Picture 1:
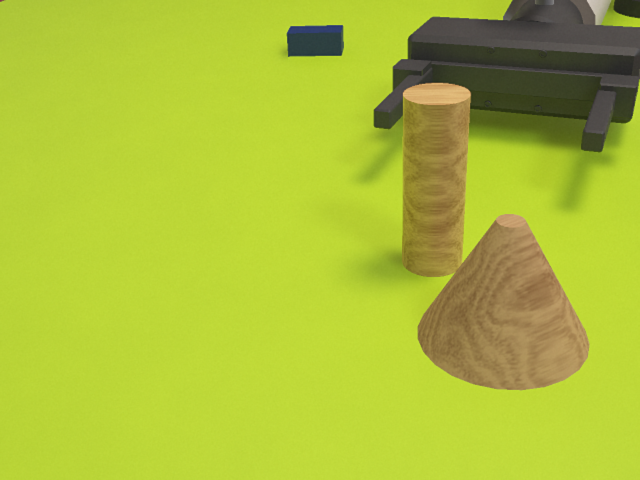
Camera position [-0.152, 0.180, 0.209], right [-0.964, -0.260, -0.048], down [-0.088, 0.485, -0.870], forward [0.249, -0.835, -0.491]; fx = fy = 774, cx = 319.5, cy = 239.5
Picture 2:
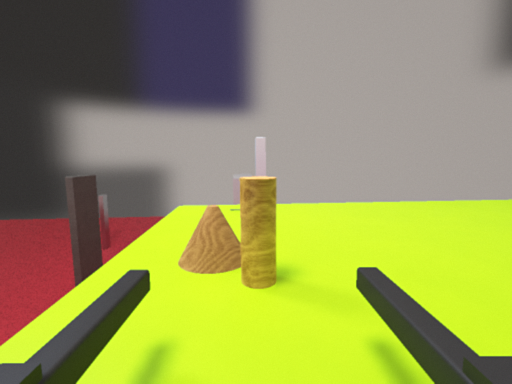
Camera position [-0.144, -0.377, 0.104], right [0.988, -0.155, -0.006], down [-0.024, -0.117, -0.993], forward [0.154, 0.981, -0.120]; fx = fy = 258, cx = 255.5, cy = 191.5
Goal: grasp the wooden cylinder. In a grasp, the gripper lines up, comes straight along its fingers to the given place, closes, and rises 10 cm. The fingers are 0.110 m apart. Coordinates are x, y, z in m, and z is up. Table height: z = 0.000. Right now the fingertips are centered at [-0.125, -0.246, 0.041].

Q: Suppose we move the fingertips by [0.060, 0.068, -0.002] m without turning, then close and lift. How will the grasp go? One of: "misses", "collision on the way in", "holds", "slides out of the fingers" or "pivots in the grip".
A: collision on the way in

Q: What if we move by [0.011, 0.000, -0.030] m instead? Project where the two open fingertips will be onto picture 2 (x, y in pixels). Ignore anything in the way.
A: [175, 329] and [371, 326]

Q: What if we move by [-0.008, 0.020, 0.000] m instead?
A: [145, 265] and [326, 263]

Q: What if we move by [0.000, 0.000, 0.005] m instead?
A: [150, 271] and [355, 268]

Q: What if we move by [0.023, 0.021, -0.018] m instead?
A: [198, 289] and [370, 287]

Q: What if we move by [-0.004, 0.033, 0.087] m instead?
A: [149, 121] and [326, 121]

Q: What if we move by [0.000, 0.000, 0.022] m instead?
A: [148, 240] and [357, 238]

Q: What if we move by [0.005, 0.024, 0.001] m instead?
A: [168, 260] and [342, 258]

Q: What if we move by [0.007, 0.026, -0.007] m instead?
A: [173, 270] and [344, 268]
